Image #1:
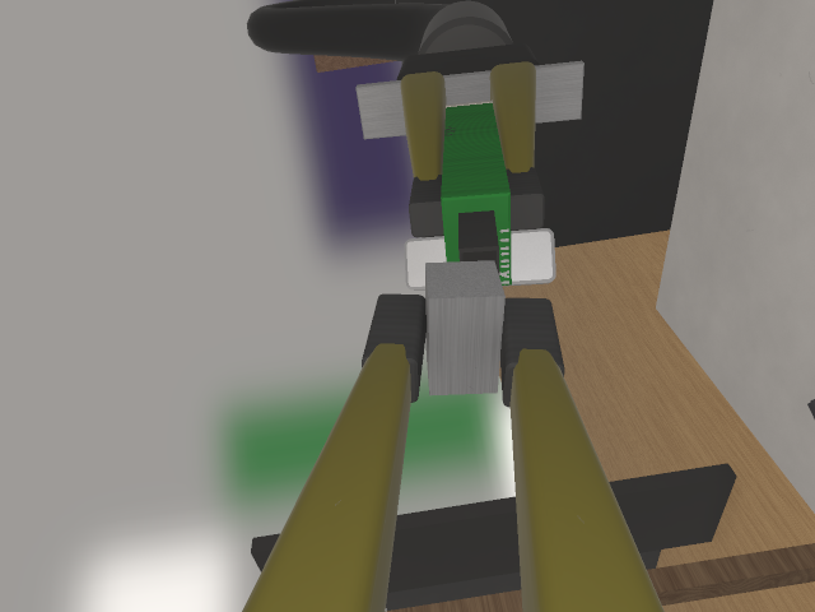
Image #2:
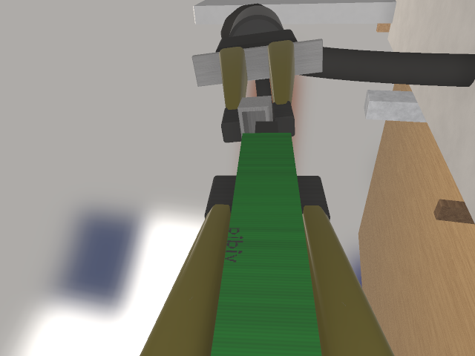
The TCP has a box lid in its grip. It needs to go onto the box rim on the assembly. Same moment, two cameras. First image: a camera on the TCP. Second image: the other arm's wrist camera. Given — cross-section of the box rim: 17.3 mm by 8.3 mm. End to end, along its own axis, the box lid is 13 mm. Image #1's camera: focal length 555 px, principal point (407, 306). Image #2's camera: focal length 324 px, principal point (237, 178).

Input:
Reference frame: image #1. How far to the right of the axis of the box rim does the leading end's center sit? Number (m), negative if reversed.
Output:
-0.005
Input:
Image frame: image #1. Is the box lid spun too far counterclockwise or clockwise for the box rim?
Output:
Clockwise
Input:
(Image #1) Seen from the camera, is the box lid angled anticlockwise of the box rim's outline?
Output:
No
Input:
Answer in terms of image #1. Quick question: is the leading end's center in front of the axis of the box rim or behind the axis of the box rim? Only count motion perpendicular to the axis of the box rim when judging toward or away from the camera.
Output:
in front
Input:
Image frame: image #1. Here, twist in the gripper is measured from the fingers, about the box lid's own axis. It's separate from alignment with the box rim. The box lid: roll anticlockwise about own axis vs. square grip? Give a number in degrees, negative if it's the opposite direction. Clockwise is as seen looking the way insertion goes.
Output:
0
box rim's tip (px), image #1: (480, 282)
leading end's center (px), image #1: (458, 309)
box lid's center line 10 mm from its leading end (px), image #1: (463, 340)
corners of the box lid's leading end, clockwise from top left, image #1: (424, 262), (494, 259), (488, 351), (426, 354)
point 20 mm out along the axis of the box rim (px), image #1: (484, 340)
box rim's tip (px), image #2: (266, 141)
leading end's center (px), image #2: (255, 131)
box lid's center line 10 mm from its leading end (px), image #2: (258, 122)
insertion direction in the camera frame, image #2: [-0.08, 0.56, -0.83]
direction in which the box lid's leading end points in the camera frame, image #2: [-0.17, 0.56, -0.81]
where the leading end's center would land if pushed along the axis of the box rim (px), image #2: (254, 144)
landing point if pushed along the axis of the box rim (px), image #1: (458, 279)
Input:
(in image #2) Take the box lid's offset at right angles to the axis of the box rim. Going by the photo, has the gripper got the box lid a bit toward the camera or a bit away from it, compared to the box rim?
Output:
A bit away from the camera, 1 mm.
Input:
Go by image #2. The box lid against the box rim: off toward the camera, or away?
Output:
away
